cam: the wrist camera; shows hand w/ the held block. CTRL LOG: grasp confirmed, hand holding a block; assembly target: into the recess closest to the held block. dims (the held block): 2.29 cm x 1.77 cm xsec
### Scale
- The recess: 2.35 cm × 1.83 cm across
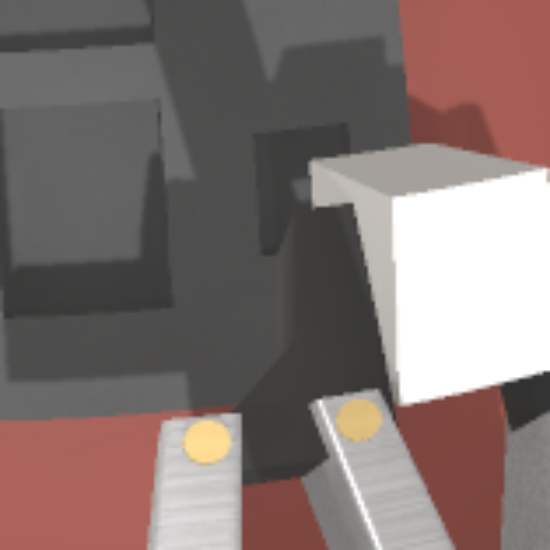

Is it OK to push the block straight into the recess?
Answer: Yes. It's lined up and straight, so push it straight in.
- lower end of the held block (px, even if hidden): (375, 230)
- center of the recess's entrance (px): (305, 189)
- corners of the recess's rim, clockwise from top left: (252, 133), (348, 122), (356, 243), (260, 256)
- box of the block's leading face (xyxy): [312, 146, 433, 312]
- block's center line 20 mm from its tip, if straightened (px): (424, 258)
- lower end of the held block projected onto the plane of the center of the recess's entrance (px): (305, 189)
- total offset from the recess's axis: 0 mm
